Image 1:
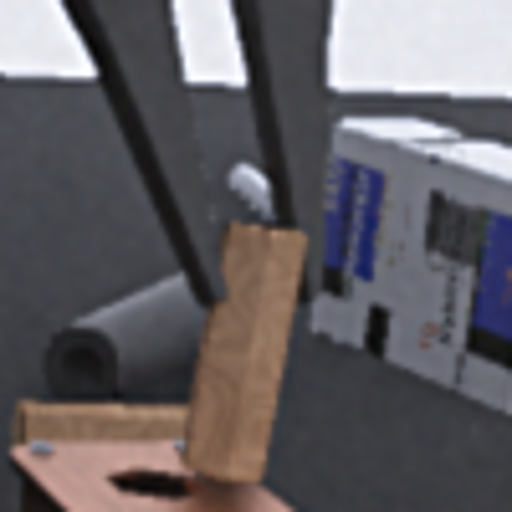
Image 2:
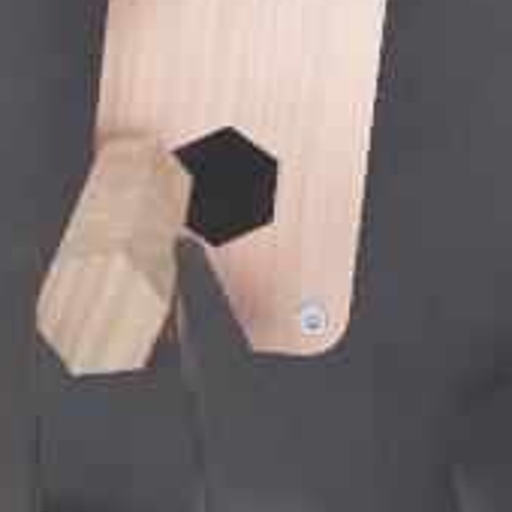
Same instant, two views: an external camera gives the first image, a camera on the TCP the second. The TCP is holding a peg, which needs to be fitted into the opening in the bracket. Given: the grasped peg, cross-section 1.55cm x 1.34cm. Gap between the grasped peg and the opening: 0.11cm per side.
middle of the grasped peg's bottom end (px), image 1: [219, 473]
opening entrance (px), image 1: [154, 483]
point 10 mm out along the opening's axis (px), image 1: [160, 430]
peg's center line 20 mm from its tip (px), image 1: [239, 363]
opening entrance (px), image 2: [222, 186]
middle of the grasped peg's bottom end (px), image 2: [138, 182]
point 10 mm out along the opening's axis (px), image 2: [232, 201]
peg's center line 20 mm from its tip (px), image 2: [122, 234]
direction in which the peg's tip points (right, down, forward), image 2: [0.16, -0.21, 0.96]
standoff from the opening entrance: 1.5 mm
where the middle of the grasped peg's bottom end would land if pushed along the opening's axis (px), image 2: [137, 180]
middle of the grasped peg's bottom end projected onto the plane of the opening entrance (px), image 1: [218, 481]
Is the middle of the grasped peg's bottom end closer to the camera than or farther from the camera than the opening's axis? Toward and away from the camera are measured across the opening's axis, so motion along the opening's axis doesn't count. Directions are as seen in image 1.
farther
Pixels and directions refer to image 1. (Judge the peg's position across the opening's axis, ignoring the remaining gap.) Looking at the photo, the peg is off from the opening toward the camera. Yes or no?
No
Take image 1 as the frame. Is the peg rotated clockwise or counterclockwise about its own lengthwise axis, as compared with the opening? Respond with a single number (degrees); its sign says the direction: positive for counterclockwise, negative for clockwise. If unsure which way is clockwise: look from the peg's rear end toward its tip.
-15.3
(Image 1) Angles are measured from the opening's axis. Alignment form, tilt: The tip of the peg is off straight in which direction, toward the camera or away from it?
The tip is off straight by 11.7° toward the camera.
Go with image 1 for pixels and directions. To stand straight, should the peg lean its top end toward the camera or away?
toward
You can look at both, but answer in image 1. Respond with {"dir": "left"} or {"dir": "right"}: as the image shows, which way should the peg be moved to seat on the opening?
{"dir": "left"}
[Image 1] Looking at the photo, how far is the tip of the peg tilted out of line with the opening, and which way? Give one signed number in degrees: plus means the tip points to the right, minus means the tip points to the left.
-4.1°
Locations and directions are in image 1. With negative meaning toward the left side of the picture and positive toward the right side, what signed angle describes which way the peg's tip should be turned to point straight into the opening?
+4.1°
